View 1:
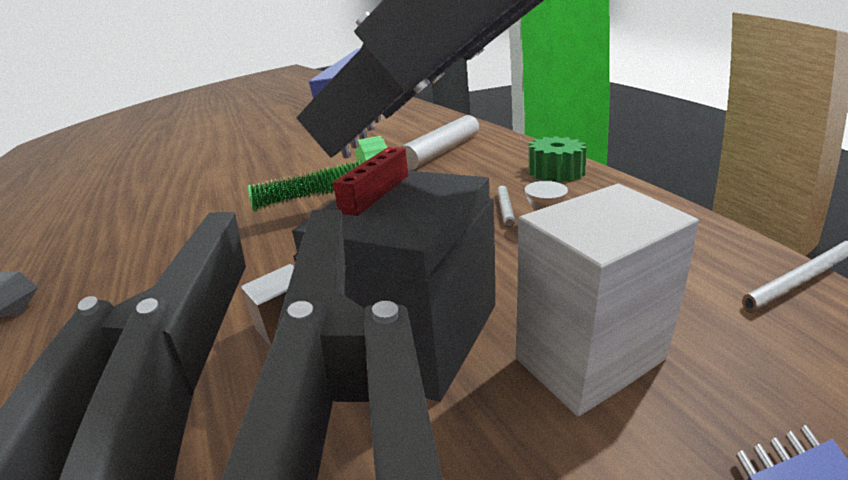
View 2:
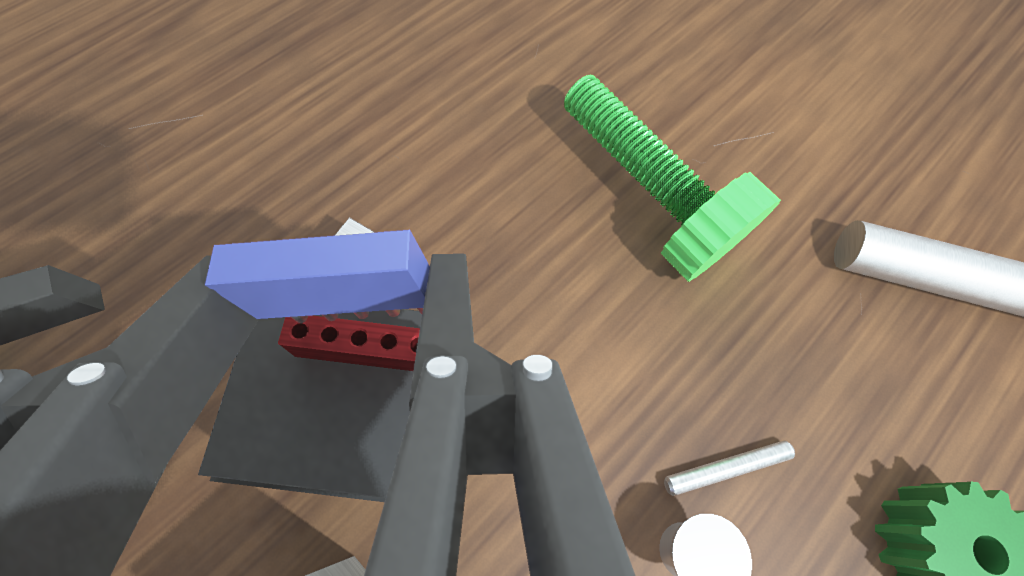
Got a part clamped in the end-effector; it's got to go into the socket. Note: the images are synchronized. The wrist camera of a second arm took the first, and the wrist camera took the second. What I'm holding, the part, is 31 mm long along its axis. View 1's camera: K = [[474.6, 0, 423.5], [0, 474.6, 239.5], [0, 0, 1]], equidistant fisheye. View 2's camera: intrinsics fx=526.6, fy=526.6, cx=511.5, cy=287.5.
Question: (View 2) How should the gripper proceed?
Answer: Tilt the part's rear end 8 deg right, pivoting on its lower end. Roll it 8 deg clockwise, as seen from its rear end. Move the part 2.9 mm left and 3.4 mm down in the image. Then slide it straight in.
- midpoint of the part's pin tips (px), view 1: (363, 137)
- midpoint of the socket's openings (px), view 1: (371, 163)
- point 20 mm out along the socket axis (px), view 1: (364, 113)
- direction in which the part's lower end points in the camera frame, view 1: [0.16, 0.80, 0.58]
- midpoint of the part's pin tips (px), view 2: (363, 313)
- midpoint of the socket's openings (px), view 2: (358, 337)
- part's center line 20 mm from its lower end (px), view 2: (330, 280)
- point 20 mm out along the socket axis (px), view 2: (339, 312)
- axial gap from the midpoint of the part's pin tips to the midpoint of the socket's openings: 9.7 mm
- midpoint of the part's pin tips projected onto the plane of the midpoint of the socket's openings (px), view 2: (370, 325)
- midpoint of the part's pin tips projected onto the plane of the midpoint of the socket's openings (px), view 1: (366, 161)
